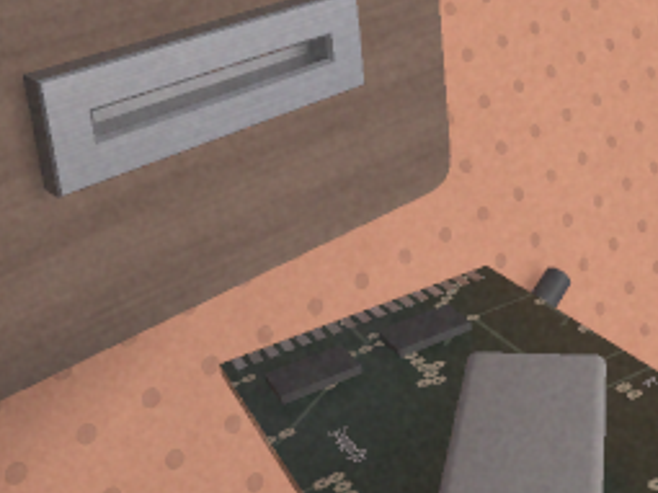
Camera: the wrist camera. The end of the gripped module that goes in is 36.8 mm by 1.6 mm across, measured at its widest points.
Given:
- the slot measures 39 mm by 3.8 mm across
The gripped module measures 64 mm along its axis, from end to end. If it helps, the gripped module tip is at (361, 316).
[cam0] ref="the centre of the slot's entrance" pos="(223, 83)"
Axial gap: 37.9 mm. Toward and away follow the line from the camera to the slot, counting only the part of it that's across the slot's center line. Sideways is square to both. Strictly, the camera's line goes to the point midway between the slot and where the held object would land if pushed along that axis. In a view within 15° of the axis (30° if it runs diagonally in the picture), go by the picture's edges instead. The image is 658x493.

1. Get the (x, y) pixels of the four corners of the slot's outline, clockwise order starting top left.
(95, 112), (328, 37), (330, 59), (99, 138)

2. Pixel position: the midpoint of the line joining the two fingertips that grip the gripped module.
(537, 435)

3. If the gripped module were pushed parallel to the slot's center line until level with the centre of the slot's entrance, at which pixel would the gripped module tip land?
(204, 231)

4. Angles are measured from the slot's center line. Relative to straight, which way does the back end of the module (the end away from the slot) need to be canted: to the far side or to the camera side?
Far side

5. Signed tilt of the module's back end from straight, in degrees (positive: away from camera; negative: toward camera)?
-20.4°

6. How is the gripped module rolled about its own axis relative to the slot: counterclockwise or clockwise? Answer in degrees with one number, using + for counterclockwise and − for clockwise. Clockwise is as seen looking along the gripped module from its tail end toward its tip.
+0.5

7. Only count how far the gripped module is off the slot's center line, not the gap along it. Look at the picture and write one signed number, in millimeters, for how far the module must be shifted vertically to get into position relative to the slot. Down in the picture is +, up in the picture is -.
-21 mm

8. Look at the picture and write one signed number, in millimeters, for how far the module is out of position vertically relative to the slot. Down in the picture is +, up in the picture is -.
+21 mm

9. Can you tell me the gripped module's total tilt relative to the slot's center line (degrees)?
20.8°
